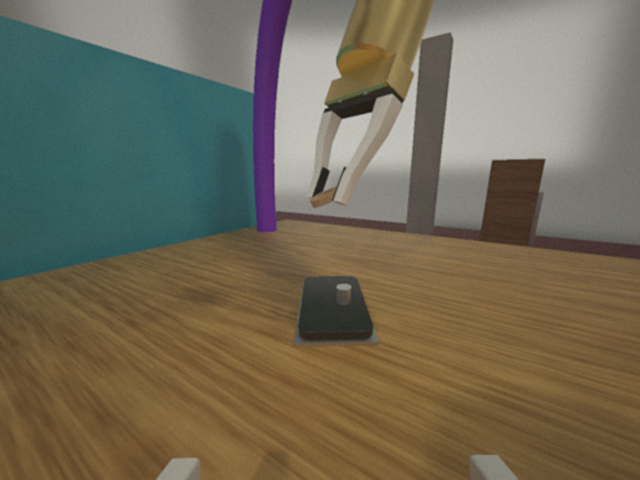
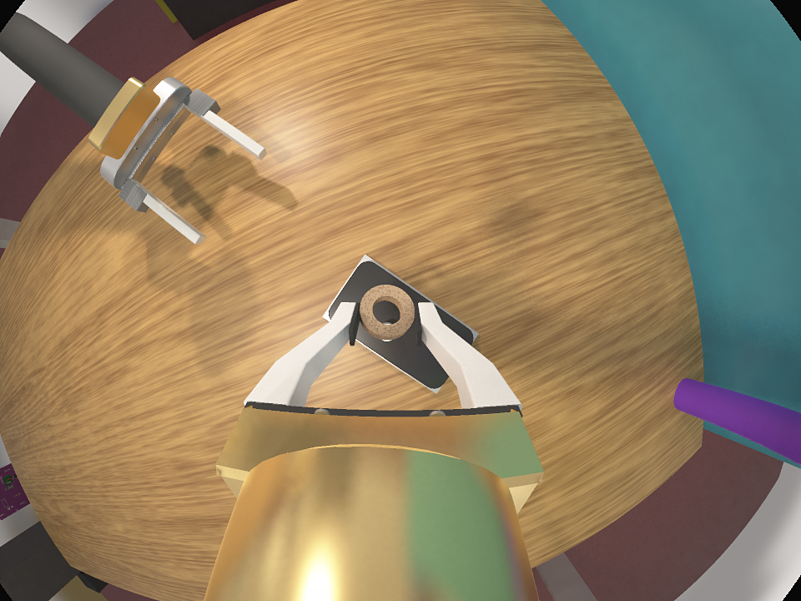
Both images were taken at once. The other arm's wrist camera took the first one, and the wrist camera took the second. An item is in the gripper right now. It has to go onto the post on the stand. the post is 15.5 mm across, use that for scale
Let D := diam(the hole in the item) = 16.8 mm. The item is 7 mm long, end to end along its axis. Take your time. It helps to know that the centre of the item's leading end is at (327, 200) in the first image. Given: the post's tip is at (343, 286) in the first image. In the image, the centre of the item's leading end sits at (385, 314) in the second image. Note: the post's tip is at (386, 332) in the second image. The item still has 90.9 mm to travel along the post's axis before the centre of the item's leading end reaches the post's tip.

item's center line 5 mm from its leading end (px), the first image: (325, 195)
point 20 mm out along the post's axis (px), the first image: (344, 268)
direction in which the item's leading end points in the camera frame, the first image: [0.41, 0.85, 0.33]
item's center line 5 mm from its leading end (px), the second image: (387, 311)
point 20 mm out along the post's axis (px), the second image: (386, 335)
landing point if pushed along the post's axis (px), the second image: (387, 310)
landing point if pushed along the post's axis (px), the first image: (328, 291)
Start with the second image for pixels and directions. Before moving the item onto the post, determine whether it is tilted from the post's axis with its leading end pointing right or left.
left
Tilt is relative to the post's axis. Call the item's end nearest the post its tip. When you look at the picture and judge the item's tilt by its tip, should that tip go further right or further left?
The tip should go further right.
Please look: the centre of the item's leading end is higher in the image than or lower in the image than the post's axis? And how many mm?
higher, 19.6 mm
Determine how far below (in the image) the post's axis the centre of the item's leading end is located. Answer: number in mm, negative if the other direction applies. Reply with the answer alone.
-19.6
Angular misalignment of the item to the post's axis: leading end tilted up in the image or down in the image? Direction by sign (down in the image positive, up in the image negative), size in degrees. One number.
22
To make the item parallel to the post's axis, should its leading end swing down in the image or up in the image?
up
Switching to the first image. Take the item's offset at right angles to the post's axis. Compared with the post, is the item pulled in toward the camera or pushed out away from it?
Pulled in
